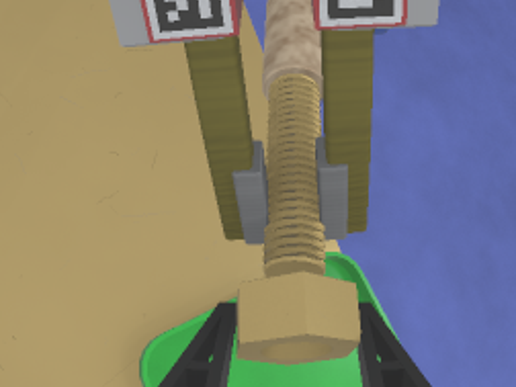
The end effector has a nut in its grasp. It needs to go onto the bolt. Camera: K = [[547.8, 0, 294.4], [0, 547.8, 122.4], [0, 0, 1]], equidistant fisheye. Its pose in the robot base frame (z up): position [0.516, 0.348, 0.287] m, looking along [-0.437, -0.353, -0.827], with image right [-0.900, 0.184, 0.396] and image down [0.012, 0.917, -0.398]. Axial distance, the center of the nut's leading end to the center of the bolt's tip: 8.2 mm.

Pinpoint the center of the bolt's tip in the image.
(294, 272)
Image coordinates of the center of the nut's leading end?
(293, 294)
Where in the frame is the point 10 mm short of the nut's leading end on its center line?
(295, 335)
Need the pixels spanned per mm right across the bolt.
4.1
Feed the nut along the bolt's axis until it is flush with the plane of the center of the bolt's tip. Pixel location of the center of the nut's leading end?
(293, 261)
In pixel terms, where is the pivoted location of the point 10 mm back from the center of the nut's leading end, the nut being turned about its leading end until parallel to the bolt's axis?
(293, 335)
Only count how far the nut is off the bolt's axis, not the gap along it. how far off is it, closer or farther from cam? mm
closer, 7 mm
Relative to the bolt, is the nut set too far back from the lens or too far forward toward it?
Too far forward toward the lens, 7 mm.
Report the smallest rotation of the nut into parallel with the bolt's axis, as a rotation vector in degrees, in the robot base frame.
[1, 0, -3]
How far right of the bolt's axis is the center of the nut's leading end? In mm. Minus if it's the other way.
0
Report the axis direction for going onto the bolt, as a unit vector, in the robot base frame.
[-0.29, -0.93, -0.21]
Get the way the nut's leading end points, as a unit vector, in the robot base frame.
[-0.23, -0.95, -0.20]
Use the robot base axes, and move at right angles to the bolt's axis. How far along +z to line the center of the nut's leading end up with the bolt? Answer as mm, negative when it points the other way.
-6
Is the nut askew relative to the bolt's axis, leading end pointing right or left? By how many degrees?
Left, 2.7°
